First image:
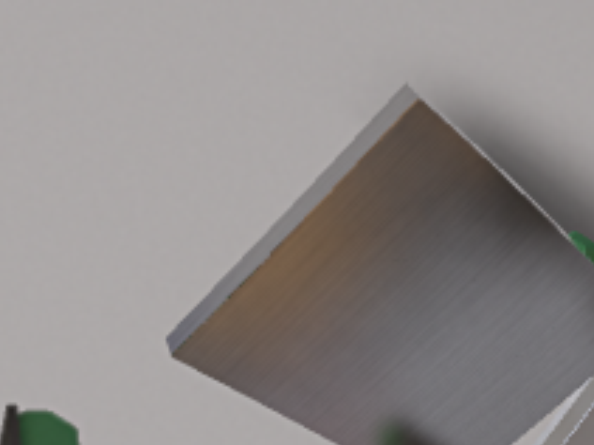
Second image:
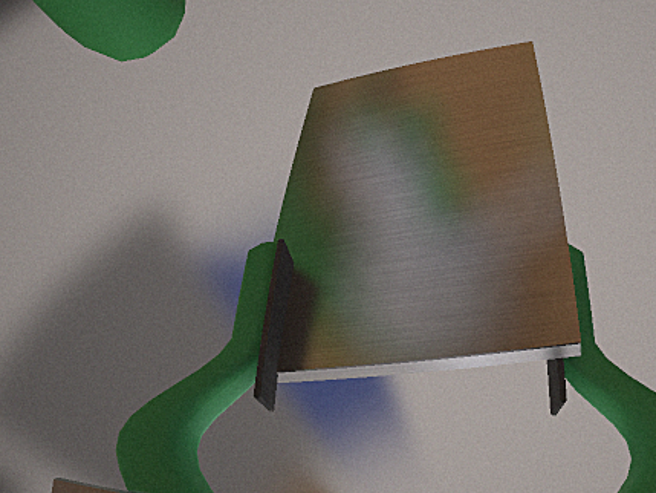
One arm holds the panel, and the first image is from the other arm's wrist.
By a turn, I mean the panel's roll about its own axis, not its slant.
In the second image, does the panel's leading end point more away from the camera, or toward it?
away
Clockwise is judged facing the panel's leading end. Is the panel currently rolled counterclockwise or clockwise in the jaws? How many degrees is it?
15 deg clockwise
